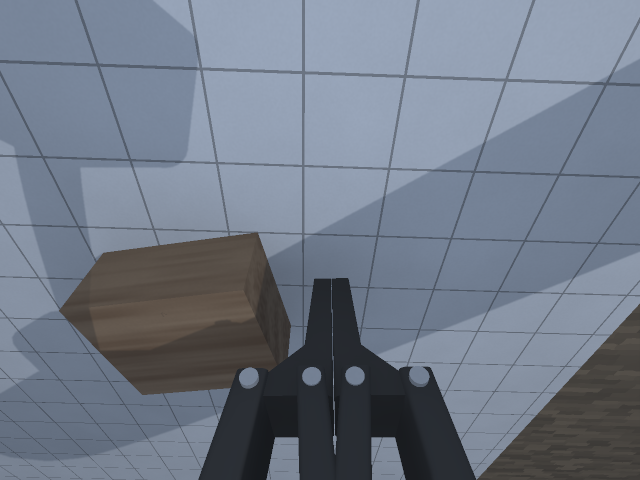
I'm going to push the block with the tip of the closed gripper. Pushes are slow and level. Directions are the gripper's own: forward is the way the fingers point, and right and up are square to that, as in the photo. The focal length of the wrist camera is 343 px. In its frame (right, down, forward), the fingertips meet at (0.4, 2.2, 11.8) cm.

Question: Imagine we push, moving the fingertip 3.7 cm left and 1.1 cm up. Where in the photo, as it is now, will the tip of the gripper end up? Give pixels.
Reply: (218, 281)

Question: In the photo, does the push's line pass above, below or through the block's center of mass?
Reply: Above it

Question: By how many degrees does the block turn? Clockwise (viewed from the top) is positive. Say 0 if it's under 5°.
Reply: -17

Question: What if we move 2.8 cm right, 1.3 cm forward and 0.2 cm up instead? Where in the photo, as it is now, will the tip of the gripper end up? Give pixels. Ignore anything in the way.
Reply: (406, 270)

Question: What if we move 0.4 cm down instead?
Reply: (331, 309)

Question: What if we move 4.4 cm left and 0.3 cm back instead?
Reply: (204, 310)

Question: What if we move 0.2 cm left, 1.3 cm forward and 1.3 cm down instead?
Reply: (327, 299)

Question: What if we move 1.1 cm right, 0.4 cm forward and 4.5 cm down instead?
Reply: (359, 363)

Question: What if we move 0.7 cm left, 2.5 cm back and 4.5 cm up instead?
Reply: (298, 250)
